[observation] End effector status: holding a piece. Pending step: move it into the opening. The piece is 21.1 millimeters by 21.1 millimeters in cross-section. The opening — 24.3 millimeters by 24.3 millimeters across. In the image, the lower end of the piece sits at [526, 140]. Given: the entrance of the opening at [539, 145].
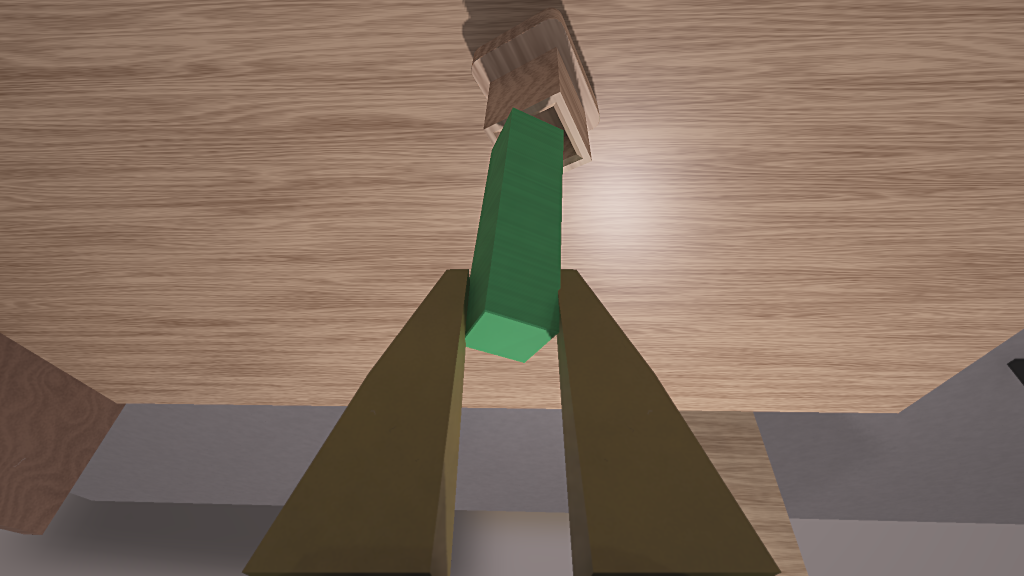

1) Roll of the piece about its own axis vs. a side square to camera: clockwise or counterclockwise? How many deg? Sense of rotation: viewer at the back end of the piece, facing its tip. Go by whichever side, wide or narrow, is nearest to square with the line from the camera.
21° clockwise

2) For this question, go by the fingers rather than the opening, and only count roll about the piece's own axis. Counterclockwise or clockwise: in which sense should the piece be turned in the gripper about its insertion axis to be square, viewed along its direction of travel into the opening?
Counterclockwise

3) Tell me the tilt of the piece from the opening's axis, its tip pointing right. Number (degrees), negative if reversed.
+3

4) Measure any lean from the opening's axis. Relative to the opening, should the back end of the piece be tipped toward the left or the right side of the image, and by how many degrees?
Toward the right side, 3 degrees

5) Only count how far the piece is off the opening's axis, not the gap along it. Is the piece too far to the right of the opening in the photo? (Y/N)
N

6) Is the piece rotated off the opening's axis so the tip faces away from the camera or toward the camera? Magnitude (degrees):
4° toward

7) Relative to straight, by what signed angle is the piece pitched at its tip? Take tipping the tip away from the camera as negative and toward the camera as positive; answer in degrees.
+4°

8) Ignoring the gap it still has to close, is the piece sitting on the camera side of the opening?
Yes

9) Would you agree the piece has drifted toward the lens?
Yes

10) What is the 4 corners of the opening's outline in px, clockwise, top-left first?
[499, 134], [553, 108], [577, 156], [526, 178]

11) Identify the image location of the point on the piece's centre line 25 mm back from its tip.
[522, 182]

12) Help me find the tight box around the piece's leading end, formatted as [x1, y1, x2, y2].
[491, 106, 563, 169]

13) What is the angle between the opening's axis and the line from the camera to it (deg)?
32

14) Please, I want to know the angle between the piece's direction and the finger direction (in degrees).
9

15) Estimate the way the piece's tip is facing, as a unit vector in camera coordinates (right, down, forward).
[0.08, -0.81, 0.58]

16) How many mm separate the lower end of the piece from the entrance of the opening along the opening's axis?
9.8 mm

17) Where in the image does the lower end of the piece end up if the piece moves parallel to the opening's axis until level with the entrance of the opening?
[526, 126]

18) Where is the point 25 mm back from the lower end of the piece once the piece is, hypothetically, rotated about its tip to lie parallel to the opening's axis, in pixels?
[525, 178]
